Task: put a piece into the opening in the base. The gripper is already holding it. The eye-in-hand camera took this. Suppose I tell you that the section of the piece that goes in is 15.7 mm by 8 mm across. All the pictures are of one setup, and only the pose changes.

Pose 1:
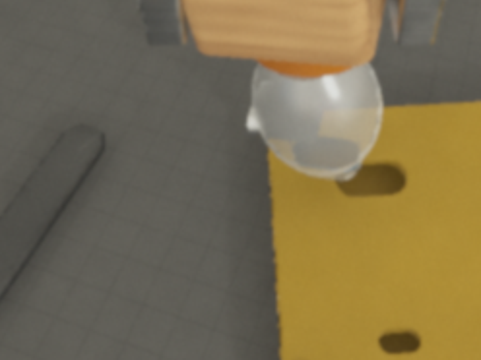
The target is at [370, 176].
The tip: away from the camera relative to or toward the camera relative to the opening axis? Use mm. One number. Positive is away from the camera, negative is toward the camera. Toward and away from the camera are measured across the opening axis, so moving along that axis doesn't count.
-2.6
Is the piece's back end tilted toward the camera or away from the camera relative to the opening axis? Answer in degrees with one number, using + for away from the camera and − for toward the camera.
1.8
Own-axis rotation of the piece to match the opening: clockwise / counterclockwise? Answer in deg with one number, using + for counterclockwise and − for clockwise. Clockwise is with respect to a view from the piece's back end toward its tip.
18.6
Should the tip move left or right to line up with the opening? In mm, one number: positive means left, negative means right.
-9.9
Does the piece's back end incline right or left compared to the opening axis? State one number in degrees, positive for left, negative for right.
9.7
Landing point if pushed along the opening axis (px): [328, 179]

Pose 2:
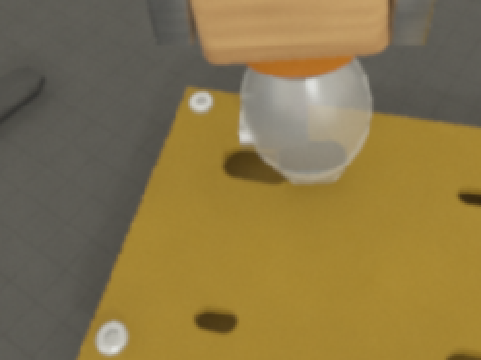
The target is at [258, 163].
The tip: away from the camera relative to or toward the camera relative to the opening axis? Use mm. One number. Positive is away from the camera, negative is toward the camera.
-3.3
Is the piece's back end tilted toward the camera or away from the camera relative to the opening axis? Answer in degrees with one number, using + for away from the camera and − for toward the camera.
1.1
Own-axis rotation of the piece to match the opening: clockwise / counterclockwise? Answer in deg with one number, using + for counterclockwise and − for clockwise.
-11.0
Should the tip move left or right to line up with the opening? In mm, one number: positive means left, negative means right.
12.8
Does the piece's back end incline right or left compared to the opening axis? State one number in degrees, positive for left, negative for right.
4.2
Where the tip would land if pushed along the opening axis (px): [313, 173]

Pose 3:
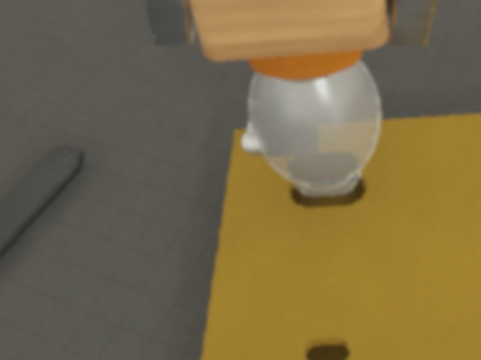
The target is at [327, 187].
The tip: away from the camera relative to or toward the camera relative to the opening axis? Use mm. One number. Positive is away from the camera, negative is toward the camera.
0.0
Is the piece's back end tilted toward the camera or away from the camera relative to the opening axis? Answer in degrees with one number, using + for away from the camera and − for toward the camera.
0.0
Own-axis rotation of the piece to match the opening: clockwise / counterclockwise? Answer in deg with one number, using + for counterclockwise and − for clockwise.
0.0
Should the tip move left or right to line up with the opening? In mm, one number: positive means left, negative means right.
0.0
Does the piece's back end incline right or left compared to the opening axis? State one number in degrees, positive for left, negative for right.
0.0
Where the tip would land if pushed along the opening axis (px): [327, 187]

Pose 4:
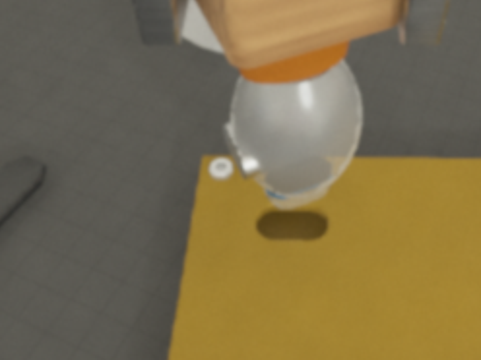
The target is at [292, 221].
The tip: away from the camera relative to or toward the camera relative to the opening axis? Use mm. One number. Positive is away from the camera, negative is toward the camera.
-1.2
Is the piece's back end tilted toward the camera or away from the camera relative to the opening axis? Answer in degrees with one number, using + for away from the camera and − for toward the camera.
2.3
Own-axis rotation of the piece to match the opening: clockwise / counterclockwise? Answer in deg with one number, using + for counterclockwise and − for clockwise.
-24.6
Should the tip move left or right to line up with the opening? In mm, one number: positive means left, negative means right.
1.8
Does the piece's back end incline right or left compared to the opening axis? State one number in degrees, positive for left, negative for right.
1.3
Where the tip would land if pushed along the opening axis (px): [299, 225]

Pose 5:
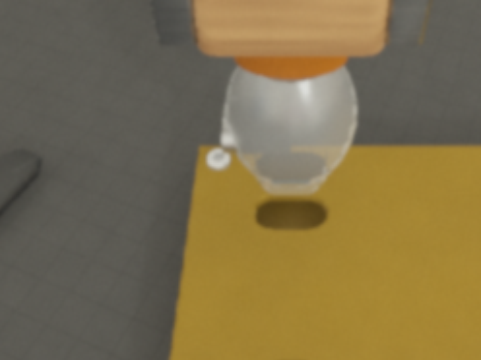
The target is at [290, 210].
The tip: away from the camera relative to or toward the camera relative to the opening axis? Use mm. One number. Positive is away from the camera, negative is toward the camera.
0.0
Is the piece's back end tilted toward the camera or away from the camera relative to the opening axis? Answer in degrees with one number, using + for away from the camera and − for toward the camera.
0.0
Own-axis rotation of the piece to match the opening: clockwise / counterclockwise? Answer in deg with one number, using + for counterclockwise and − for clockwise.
0.0
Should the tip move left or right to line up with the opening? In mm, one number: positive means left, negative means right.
0.0
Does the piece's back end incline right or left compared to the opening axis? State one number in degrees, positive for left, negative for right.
0.0
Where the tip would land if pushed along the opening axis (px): [290, 210]

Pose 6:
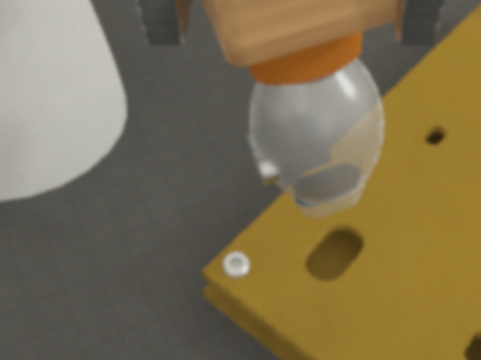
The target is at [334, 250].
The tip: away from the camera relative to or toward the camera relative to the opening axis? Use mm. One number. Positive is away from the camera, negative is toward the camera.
-1.7
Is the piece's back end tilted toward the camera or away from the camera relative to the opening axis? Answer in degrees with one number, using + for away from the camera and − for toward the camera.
1.8
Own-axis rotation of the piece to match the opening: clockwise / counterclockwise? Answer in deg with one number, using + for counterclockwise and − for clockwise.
34.1
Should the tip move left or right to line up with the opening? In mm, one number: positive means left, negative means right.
-2.2
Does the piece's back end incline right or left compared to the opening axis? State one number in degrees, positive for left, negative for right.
11.5
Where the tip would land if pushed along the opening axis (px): [324, 255]

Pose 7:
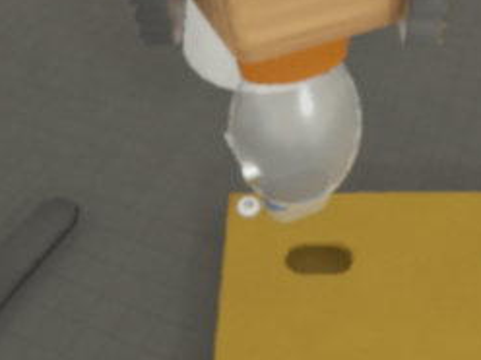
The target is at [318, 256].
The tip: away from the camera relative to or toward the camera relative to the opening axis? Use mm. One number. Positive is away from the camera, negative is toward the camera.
-7.5
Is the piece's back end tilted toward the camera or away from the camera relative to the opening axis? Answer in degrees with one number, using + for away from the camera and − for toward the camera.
4.8
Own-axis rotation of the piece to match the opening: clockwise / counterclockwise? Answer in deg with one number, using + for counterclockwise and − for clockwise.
-25.5
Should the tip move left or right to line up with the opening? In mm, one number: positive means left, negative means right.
-5.0
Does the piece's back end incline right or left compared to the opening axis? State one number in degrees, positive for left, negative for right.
1.1
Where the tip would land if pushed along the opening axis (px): [298, 283]

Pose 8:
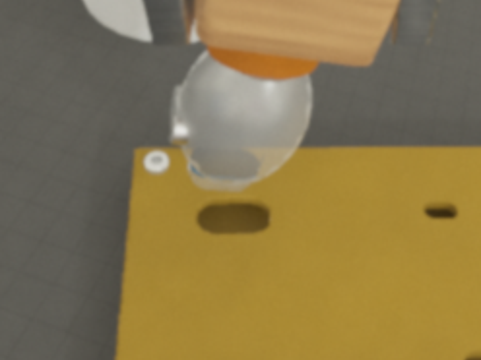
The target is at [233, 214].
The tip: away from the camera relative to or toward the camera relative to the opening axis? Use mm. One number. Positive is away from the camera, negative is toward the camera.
2.2
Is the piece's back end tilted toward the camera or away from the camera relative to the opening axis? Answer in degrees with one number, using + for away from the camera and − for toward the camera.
0.3
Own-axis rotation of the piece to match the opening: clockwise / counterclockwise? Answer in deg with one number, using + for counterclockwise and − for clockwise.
-0.7
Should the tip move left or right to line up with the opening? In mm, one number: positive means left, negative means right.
-4.1
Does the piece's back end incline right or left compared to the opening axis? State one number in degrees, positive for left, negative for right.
-9.4
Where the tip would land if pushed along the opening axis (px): [217, 205]
